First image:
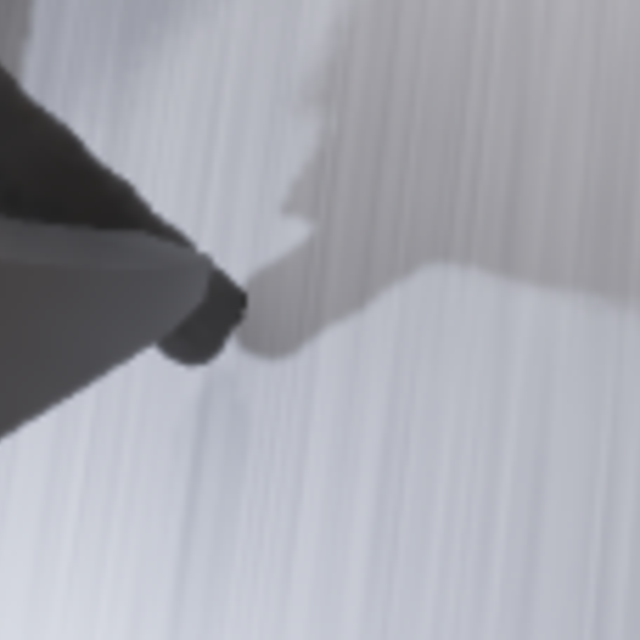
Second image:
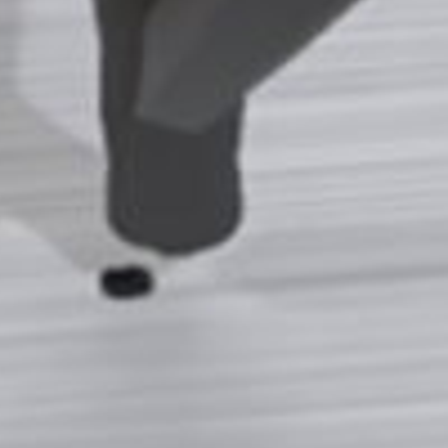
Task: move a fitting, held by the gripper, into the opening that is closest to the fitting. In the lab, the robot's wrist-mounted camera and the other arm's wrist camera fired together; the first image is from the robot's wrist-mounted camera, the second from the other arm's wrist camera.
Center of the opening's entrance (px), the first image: (230, 306)
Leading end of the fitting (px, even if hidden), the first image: (215, 331)
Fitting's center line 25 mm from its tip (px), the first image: (130, 260)
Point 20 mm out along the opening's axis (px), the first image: (175, 267)
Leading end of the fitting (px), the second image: (175, 244)
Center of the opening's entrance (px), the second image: (127, 282)
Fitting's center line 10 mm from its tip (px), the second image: (173, 175)
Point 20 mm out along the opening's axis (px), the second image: (140, 129)
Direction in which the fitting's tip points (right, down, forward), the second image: [0.12, 0.53, 0.84]
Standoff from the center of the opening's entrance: 5 mm
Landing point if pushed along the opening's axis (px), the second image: (171, 277)
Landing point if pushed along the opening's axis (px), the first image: (227, 339)

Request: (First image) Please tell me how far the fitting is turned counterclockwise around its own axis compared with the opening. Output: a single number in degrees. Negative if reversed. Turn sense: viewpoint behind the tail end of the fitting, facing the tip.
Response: -14

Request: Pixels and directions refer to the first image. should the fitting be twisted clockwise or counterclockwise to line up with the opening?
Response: counterclockwise

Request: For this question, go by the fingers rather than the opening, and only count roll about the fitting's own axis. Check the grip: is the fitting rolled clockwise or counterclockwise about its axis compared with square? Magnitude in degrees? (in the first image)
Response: 0°

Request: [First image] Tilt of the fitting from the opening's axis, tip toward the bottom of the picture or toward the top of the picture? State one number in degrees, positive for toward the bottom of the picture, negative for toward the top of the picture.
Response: 6

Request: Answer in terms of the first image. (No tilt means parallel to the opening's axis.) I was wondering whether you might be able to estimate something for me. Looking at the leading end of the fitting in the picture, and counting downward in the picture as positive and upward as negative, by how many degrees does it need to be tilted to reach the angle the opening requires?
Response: -6°

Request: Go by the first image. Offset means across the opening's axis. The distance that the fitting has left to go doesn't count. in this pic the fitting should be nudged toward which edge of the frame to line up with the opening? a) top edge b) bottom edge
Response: a

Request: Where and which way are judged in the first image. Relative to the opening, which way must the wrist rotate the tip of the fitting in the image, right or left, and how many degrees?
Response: Left, 3 degrees

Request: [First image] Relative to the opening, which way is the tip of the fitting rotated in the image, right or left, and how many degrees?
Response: Right, 3 degrees
